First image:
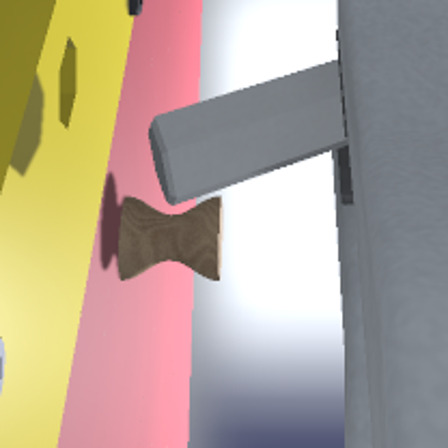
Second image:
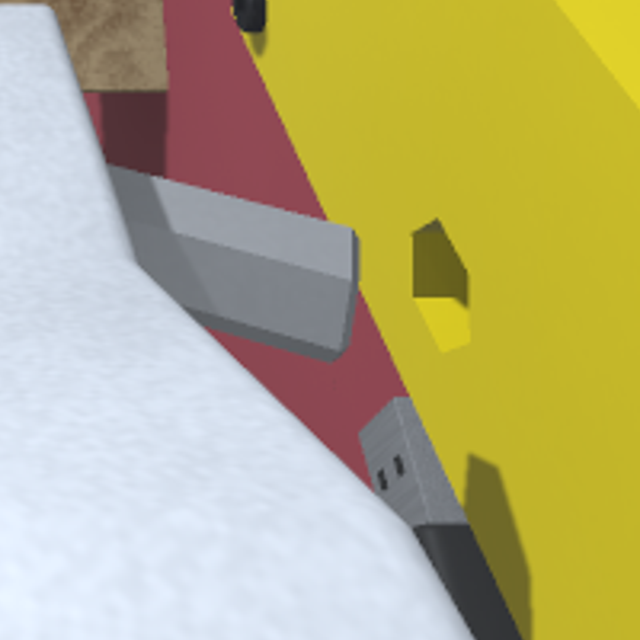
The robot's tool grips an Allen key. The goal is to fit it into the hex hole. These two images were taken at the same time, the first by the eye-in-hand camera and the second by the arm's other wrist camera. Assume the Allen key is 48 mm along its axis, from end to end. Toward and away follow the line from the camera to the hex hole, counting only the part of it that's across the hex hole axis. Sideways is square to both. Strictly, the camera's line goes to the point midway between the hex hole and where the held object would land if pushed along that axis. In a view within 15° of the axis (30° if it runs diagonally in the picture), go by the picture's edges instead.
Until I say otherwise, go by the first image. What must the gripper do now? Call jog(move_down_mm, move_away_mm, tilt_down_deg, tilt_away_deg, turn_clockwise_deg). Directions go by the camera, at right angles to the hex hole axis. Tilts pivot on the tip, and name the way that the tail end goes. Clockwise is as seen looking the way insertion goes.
jog(-7.7, -0.3, 17, -14, 0)
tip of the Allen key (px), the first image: (158, 162)
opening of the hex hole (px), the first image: (68, 82)
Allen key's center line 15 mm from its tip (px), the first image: (294, 117)
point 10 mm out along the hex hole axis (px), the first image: (164, 82)
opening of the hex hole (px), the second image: (439, 285)
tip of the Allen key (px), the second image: (350, 298)
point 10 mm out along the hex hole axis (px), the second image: (303, 285)
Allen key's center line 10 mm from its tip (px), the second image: (198, 256)
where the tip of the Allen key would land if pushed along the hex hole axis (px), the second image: (492, 298)
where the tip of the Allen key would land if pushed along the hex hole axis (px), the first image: (62, 162)
